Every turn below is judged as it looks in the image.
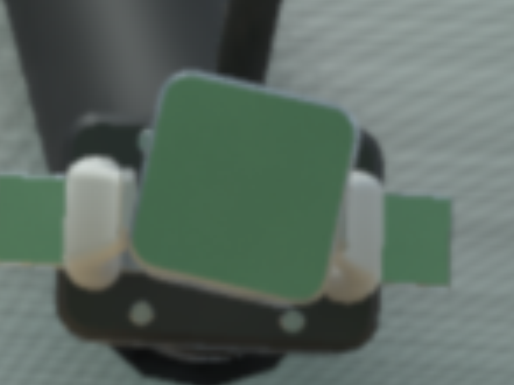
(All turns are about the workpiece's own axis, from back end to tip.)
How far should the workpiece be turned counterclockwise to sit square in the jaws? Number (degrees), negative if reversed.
10.2
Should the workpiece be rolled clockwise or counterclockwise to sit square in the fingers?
Counterclockwise
